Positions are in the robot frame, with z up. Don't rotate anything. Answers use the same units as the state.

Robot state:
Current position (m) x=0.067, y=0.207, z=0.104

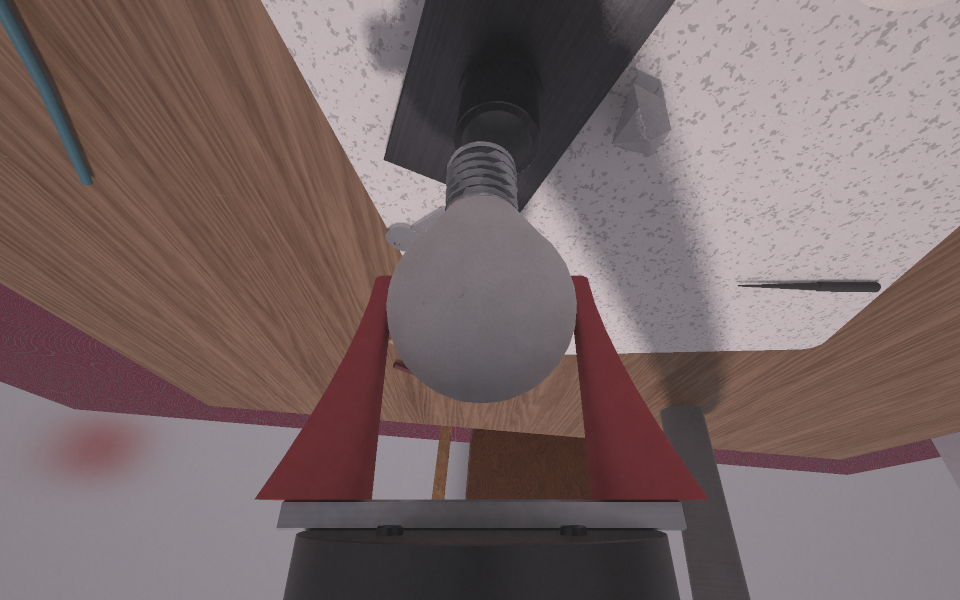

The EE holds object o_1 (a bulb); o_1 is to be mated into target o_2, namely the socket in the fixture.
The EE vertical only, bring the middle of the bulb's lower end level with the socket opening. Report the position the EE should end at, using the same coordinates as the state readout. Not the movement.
x=0.067, y=0.207, z=0.091

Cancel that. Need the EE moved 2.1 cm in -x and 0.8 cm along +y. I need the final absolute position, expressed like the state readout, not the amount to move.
x=0.046, y=0.215, z=0.104
